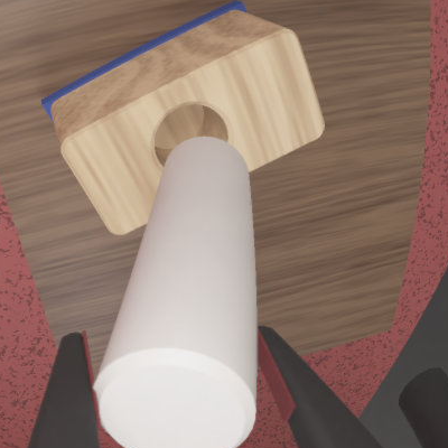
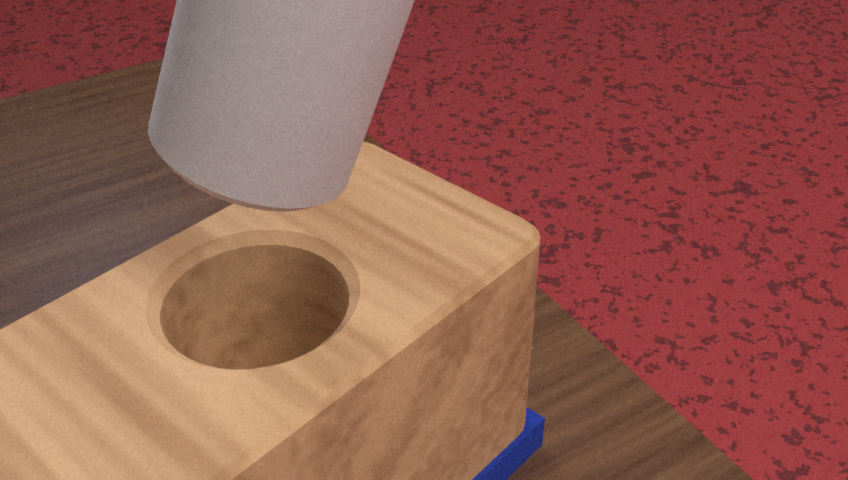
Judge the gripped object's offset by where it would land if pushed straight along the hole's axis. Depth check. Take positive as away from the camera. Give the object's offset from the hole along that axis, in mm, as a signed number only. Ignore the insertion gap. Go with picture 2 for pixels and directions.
+3
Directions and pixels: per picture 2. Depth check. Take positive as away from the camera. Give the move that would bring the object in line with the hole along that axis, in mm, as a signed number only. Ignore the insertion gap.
-3
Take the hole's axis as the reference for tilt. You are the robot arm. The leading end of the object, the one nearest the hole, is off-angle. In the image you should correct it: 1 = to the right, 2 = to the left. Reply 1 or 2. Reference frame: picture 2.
1
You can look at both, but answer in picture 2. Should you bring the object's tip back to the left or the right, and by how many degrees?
The right, 21.5°
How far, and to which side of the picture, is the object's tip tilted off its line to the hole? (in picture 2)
21.5° to the left
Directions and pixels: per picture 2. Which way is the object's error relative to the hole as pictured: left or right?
Right
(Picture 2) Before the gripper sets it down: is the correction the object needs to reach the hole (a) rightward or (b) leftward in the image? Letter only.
b
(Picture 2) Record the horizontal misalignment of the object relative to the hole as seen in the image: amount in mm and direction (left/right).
2 mm right
